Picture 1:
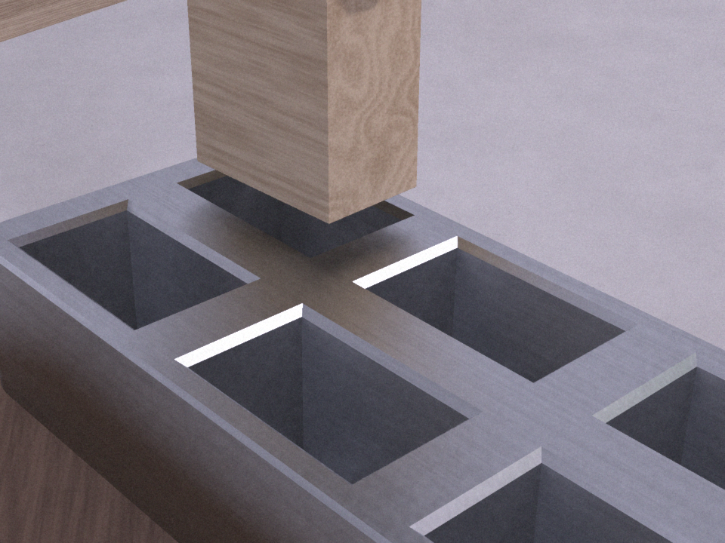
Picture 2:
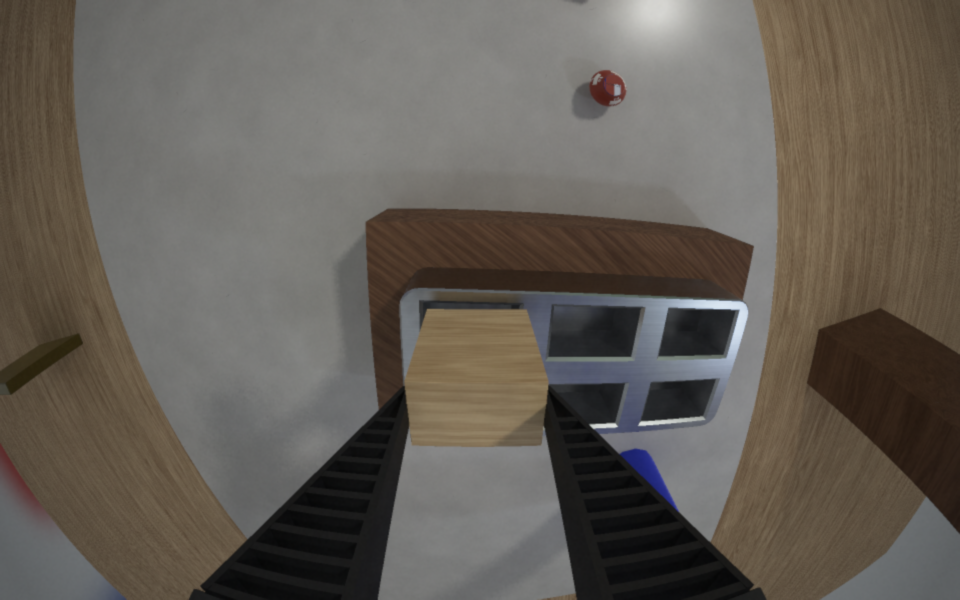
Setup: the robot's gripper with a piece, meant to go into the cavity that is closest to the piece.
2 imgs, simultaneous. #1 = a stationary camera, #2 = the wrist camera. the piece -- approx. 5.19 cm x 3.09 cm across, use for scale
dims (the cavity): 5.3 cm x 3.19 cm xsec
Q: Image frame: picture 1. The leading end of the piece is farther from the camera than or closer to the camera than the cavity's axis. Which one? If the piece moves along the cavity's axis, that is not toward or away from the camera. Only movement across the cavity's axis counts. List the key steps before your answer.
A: Picture 1: leading end at [304, 174], cavity at [292, 198]
Picture 2: leading end at [476, 335], cavity at [470, 331]
Let g be the gap along the axis, d the offset away from picture 1's camera, and s the offset to the right in picture 1
s ≈ 3.2 mm
In picture 1 it looks 6.4 mm out along the axis: 0.9 g + 0.44 d = 6.4
In picture 2 it looks 2.1 mm out along the axis: 0.42 g - 0.59 d - 0.69 s = 2.1
Solving: g = 7.9 mm, d = -1.7 mm
=> closer
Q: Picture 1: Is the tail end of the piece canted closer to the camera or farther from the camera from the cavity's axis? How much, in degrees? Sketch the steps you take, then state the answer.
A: Leading end at [304, 174]
30 mm back along its center line: [302, 65]
If it were straight, that would be at [303, 66]
The difference has a component of 0.3 px farther from the camera
At about 1.38 px/mm, that's 0.3 / 1.38 = 0.2 mm
Its tail end leans asin(0.2 / 30) = 0° that way
=> 0°
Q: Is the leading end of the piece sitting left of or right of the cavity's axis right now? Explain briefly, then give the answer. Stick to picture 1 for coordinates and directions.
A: Leading end at [304, 174], cavity at [292, 198]
Gap along the axis ≈ 8.0 mm
Pushed straight in, it lands at [305, 201]
Its miss has a component of 12.1 px right
Scale that way ≈ 3.75 px/mm
Offset = 12.1 / 3.75 = 3.2 mm
=> right
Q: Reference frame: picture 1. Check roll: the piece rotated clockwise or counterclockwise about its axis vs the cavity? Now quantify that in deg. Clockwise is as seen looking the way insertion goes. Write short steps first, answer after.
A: Across its leading end, its midline runs from [259, 191] to [347, 157]
Matched to the cavity, that would run from [258, 190] to [348, 158]
So it's rolled about 2° counterclockwise
=> 2° counterclockwise
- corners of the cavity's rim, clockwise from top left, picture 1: [186, 183], [277, 152], [404, 214], [311, 252]
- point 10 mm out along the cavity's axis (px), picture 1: [292, 164]
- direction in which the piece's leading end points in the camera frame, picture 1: [0.00, 0.88, 0.48]
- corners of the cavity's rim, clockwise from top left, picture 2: [422, 303], [520, 306], [515, 358], [423, 355]
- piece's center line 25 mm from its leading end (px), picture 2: [476, 358]
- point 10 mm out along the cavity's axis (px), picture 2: [470, 339]
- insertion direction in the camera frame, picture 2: [-0.02, -0.34, 0.94]
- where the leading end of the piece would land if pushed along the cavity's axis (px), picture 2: [476, 329]
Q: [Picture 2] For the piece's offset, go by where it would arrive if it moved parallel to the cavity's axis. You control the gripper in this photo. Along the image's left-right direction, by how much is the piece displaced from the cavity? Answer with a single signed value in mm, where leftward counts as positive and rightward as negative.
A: -3.4 mm
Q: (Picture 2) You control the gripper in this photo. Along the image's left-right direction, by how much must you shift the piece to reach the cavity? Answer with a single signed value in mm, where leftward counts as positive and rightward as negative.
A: +3.4 mm
